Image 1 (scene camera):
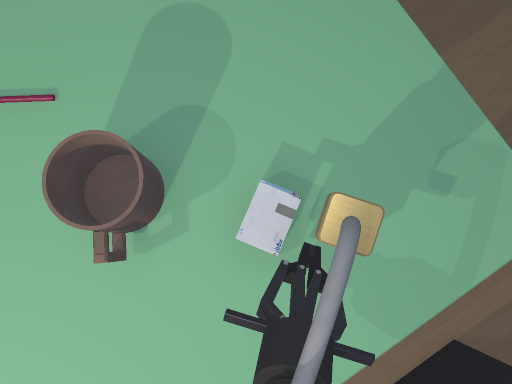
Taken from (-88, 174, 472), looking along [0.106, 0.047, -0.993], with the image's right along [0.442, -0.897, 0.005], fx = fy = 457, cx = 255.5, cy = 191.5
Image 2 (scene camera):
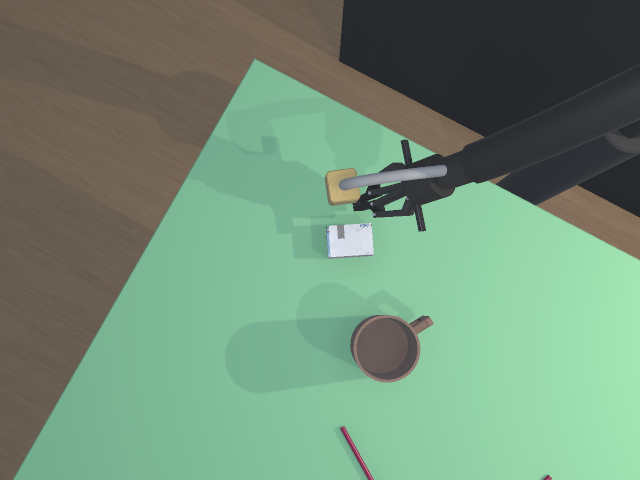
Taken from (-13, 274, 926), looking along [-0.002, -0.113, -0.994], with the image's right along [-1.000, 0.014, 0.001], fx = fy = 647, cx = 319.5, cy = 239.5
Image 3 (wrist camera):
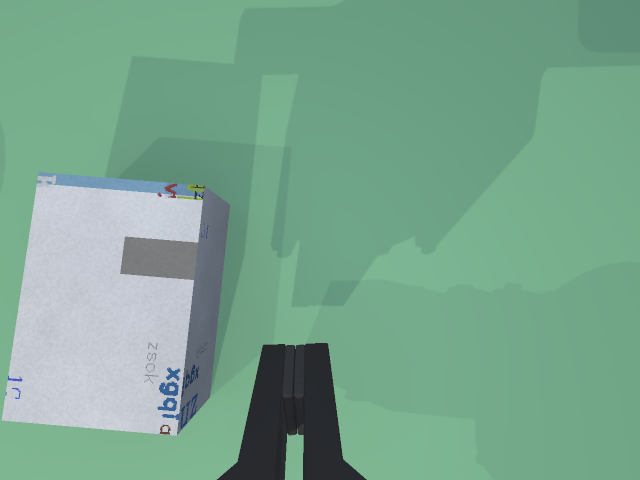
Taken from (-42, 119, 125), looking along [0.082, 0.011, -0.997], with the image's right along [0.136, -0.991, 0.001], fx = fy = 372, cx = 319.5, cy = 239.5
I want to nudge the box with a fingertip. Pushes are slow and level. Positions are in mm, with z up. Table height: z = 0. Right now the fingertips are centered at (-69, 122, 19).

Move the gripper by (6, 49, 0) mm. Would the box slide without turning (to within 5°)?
No.
